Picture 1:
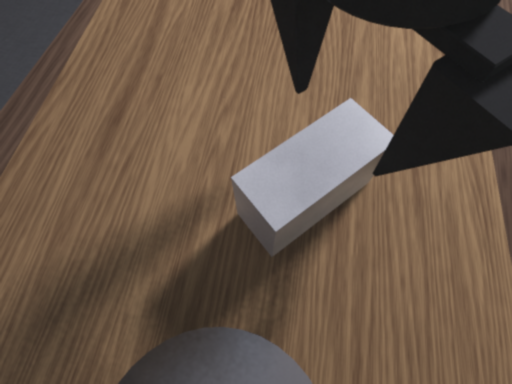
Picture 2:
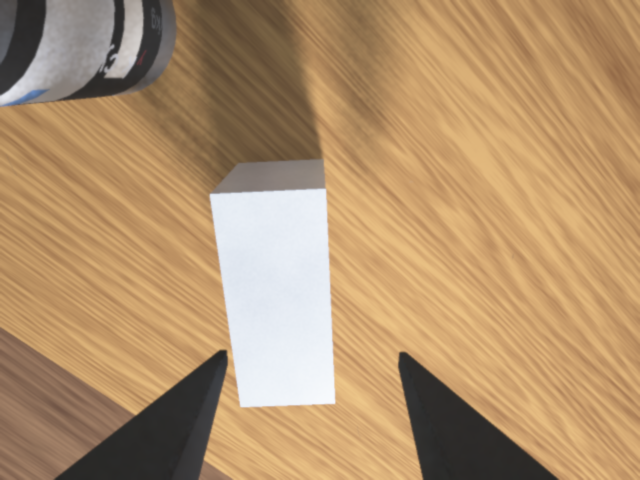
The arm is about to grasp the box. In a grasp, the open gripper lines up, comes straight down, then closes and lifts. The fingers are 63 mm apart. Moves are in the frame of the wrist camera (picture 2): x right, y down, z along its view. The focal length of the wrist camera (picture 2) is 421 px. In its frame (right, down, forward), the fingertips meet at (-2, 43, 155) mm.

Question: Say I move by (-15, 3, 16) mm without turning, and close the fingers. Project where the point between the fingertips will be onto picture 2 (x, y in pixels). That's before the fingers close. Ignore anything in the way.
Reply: (277, 354)

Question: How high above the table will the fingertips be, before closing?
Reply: 26 mm

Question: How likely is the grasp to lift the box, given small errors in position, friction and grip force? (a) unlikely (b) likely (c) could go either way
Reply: b
